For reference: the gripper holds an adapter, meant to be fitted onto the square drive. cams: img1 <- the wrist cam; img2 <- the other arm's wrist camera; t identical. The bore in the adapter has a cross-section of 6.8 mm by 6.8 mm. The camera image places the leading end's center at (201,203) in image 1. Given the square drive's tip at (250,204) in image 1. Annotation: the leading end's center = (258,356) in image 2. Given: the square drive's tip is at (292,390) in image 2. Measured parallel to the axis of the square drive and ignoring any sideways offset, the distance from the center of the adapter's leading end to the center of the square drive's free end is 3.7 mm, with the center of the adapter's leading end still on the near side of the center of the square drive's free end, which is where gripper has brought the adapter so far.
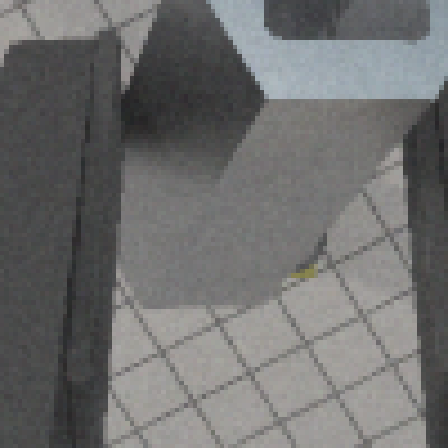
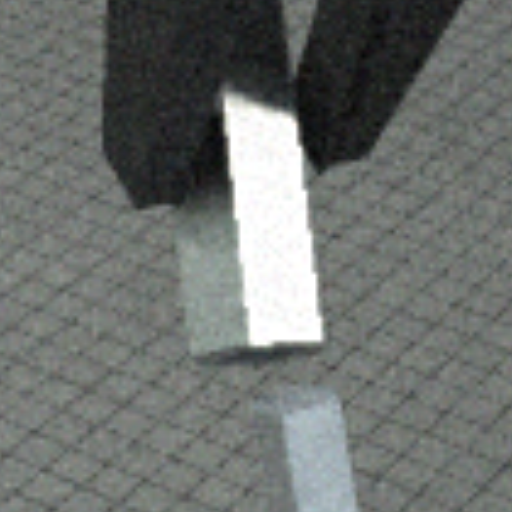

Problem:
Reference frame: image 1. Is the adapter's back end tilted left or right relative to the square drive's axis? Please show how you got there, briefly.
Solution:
Leading end at (201,203)
30 mm back along its center line: (310,19)
If it were straight, that would be at (177,209)
The difference has a component of 127.7 px right
At about 23.81 px/mm, that's 127.7 / 23.81 = 5.4 mm
Its back end leans asin(5.4 / 30) = 10° that way, so its leading end points left
So: right
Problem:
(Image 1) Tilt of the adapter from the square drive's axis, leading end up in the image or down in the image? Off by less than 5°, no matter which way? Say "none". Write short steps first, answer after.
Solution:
Leading end at (201,203)
30 mm back along its center line: (310,19)
If it were straight, that would be at (177,209)
The difference has a component of 192.3 px up in the image
At about 23.96 px/mm, that's 192.3 / 23.96 = 8.0 mm
Its back end leans asin(8.0 / 30) = 15° that way, so its leading end points down in the image
So: down
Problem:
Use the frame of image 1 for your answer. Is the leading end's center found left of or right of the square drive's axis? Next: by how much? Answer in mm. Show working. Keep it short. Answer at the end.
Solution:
Leading end at (201,203), square drive at (250,204)
Gap along the axis ≈ 3.7 mm
Pushed straight on, it lands at (203,203)
Its miss has a component of 47.4 px left
Scale that way ≈ 17.58 px/mm
Offset = 47.4 / 17.58 = 2.7 mm
So: 2.7 mm left
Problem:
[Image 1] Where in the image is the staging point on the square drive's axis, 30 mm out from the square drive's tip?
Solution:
(244,210)
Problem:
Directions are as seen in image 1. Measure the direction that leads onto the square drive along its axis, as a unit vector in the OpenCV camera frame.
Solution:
[-0.11, 0.19, 0.98]
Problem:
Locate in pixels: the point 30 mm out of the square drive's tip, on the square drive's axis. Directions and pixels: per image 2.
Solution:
(237,55)
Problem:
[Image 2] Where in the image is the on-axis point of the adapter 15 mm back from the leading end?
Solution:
(240,190)
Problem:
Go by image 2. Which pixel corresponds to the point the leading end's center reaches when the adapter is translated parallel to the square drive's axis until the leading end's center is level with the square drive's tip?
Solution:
(265,397)
